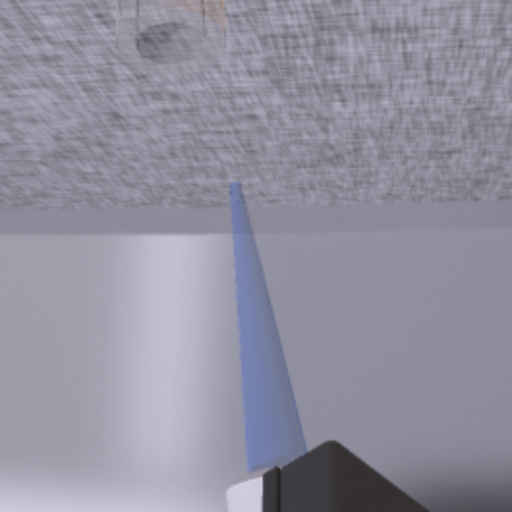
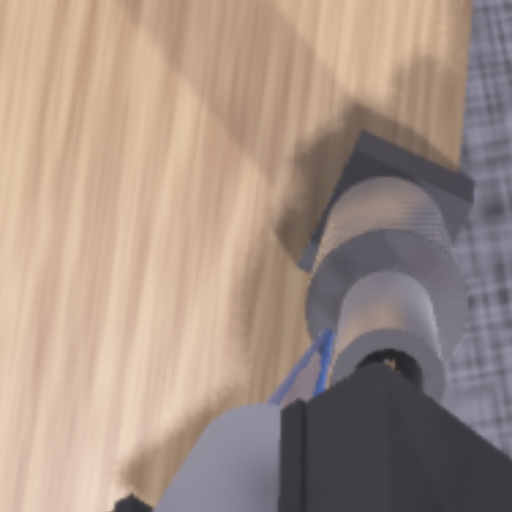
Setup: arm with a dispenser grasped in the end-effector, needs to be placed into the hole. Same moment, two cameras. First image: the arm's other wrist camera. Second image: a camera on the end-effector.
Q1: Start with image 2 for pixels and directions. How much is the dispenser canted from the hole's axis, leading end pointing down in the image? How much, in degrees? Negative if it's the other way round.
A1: -3.8

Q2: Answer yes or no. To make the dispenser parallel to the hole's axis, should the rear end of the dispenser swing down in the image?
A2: no

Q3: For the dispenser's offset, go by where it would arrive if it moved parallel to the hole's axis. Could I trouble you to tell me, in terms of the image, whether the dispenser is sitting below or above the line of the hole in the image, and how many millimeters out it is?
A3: Above, 10.1 mm

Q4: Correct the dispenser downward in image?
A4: Yes

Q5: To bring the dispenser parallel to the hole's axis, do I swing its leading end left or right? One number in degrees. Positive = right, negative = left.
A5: -4.6

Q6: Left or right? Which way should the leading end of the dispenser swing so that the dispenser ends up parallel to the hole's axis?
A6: left

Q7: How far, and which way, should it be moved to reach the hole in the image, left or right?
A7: 7.0 mm right

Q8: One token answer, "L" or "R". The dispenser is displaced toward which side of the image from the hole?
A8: L
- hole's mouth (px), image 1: (171, 44)
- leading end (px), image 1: (235, 184)
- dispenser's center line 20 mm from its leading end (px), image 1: (257, 325)
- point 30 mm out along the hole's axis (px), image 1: (176, 258)
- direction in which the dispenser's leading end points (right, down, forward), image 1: [-0.11, -0.82, 0.57]
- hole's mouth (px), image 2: (387, 383)
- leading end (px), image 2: (327, 334)
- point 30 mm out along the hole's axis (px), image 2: (388, 461)
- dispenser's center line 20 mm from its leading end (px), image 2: (300, 394)
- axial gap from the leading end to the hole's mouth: 15.8 mm
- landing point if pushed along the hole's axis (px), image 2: (332, 305)
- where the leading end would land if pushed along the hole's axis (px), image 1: (228, 83)

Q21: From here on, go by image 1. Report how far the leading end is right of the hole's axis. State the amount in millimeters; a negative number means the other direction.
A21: 7.5

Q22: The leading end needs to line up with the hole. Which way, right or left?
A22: left
